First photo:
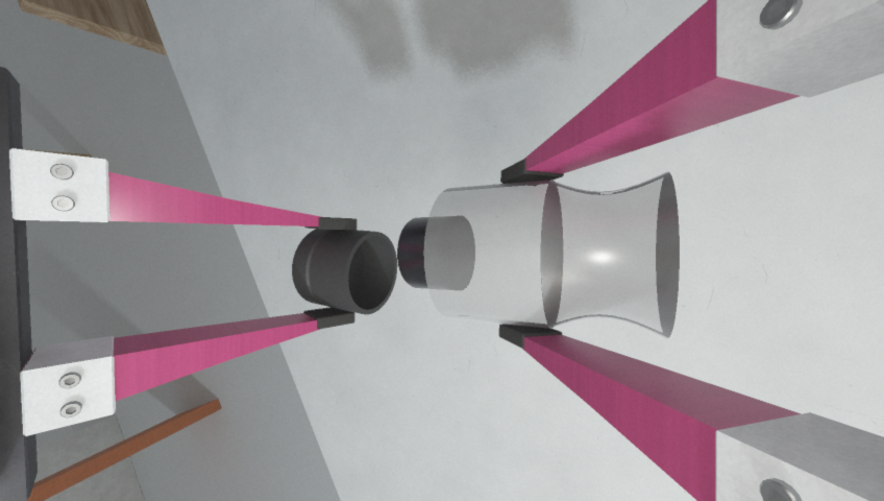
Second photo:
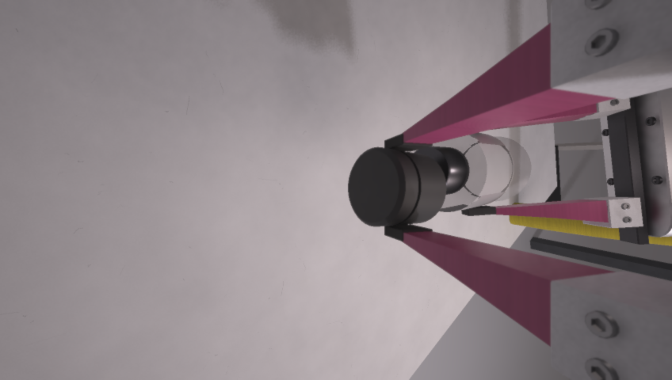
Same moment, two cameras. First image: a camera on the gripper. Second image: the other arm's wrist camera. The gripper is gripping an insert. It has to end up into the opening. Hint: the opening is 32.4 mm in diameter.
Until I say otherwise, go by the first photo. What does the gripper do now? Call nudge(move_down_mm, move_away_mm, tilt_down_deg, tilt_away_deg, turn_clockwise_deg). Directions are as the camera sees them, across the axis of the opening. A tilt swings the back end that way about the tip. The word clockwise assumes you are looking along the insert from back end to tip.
nudge(11.1, -3.6, 5, 0, 0)
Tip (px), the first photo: [415, 252]
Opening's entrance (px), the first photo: [373, 273]
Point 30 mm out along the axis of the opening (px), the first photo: [433, 282]
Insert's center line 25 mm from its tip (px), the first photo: [470, 253]
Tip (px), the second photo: [425, 171]
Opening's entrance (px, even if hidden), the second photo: [414, 188]
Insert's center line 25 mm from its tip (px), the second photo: [448, 170]
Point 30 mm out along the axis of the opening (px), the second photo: [445, 190]
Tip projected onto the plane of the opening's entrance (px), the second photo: [406, 169]
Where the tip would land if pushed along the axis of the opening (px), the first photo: [382, 249]
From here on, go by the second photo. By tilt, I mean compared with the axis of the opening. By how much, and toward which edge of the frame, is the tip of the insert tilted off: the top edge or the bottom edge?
5° toward the bottom edge
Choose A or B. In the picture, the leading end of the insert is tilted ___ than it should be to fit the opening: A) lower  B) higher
A
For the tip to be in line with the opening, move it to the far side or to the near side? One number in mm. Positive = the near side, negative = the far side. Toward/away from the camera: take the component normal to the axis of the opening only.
+6.2
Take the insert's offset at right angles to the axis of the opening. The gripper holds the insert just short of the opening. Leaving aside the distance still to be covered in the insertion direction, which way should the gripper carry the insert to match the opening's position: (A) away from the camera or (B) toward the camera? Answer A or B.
B
